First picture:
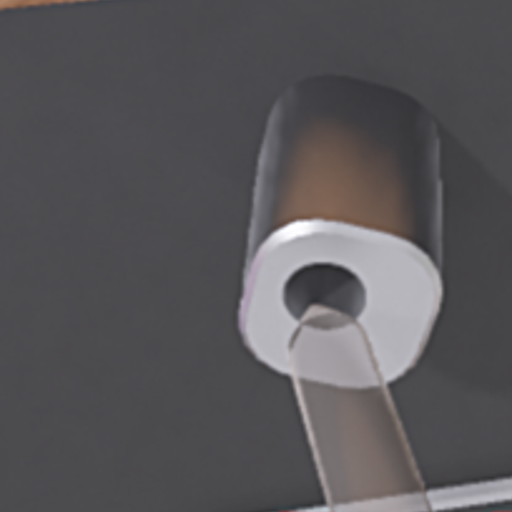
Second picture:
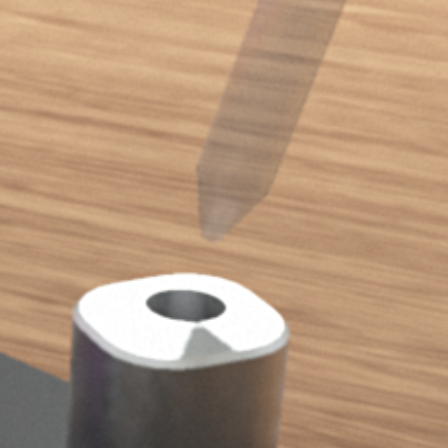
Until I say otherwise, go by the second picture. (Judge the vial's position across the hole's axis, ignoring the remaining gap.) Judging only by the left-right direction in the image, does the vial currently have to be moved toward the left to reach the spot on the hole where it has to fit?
Yes

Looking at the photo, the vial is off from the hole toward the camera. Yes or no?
No

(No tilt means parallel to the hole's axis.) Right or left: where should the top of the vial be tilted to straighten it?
left

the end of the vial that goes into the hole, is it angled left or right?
left
